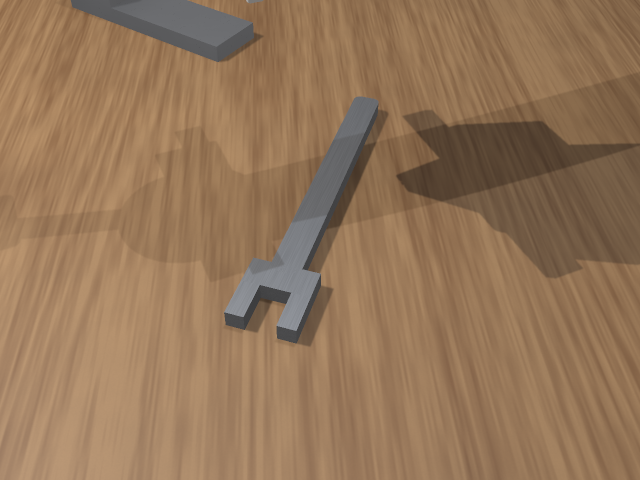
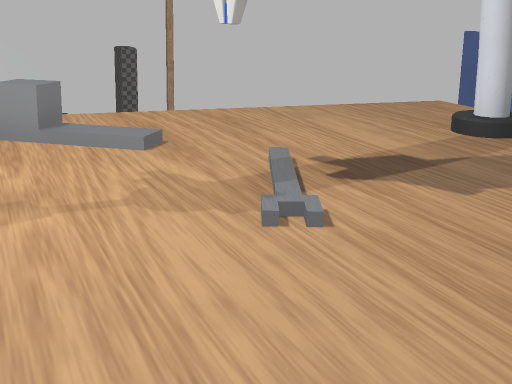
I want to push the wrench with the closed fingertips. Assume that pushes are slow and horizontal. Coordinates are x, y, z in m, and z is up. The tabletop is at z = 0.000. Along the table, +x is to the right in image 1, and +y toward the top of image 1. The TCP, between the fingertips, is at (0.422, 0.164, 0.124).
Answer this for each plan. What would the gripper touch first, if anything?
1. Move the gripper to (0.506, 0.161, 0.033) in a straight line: Nothing
